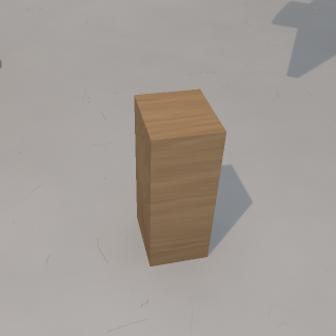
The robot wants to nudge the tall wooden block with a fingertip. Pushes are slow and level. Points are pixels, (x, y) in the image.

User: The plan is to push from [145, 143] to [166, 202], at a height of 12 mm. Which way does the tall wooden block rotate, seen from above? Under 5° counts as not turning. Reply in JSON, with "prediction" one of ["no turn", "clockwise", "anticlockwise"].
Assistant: {"prediction": "no turn"}
